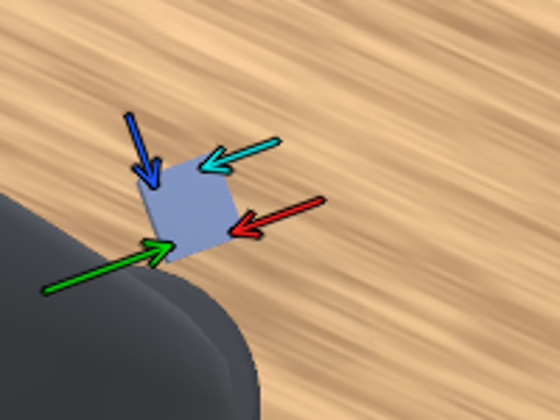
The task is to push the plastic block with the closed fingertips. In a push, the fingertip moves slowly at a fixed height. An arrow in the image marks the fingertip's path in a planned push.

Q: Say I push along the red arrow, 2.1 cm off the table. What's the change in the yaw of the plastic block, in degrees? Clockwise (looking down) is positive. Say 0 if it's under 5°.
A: 35
